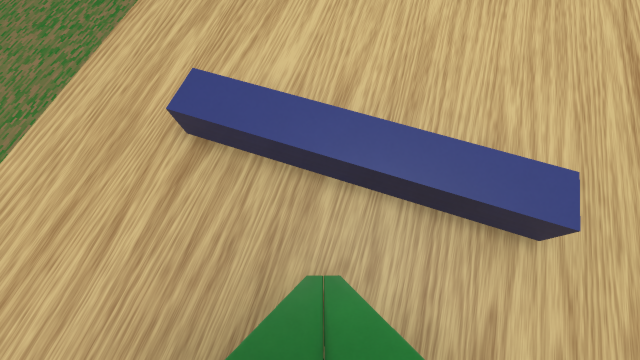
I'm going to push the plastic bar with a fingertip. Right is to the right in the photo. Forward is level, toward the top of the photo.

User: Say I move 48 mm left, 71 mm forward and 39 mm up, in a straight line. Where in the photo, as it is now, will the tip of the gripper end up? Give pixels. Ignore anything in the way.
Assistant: [203, 91]

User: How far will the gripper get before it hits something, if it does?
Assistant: All the way
